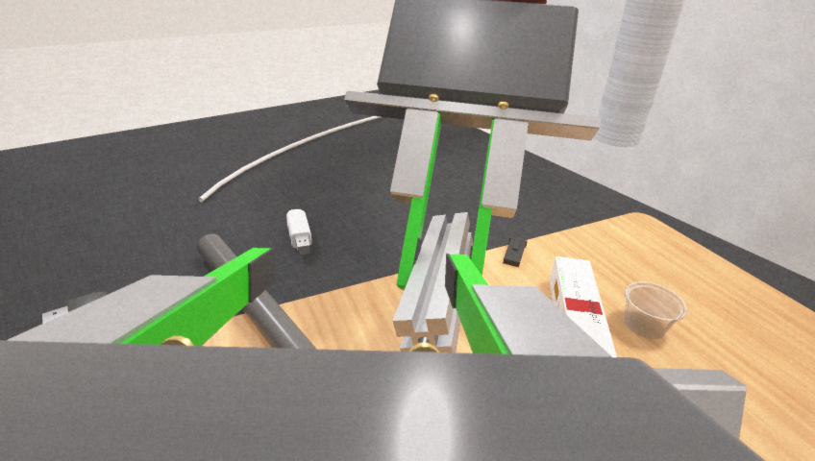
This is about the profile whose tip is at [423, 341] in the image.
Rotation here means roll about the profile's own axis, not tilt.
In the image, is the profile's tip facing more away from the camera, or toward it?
Toward

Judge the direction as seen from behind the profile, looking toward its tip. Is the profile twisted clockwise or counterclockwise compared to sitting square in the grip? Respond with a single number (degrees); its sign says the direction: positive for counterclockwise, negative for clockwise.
-16

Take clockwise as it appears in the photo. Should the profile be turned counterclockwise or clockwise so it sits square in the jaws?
Clockwise
